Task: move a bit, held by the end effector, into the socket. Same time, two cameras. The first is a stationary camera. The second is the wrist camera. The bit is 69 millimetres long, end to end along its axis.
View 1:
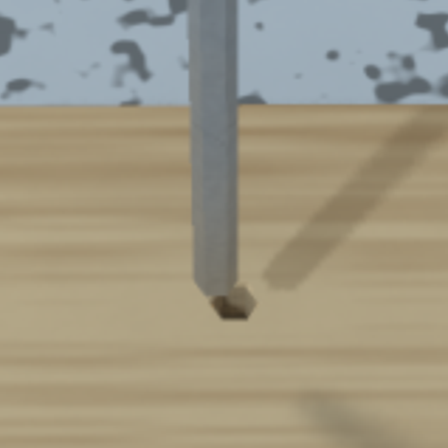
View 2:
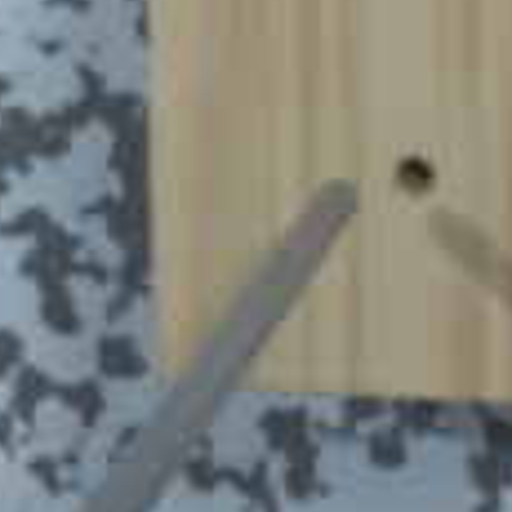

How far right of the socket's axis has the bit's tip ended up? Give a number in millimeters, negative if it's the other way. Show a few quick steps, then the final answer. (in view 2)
Tip at (340, 196), socket at (413, 178)
Gap along the axis ≈ 7.8 mm
Pushed straight in, it lands at (367, 155)
Its miss has a component of 46.5 px left
Scale that way ≈ 13.14 px/mm
Offset = 46.5 / 13.14 = 3.5 mm
Answer: -3.5

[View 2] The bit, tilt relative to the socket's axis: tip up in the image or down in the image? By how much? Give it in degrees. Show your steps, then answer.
Tip at (340, 196)
30 mm back along its center line: (203, 388)
If it were straight, that would be at (203, 403)
The difference has a component of 14.7 px up in the image
At about 17.09 px/mm, that's 14.7 / 17.09 = 0.9 mm
Its back end leans asin(0.9 / 30) = 2° that way, so its tip points down in the image
Answer: Down, 2°

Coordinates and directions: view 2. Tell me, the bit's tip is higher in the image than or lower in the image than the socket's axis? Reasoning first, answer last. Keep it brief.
Tip at (340, 196), socket at (413, 178)
Gap along the axis ≈ 7.8 mm
Pushed straight in, it lands at (367, 155)
Its miss has a component of 21.0 px up in the image
Scale that way ≈ 13.17 px/mm
Offset = 21.0 / 13.17 = 1.6 mm
Answer: Higher

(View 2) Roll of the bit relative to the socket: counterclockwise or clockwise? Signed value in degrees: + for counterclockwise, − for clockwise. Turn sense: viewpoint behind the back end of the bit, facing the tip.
0
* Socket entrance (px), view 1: (234, 301)
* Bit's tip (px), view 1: (215, 281)
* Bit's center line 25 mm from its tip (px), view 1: (213, 59)
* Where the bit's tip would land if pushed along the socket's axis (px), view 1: (213, 342)
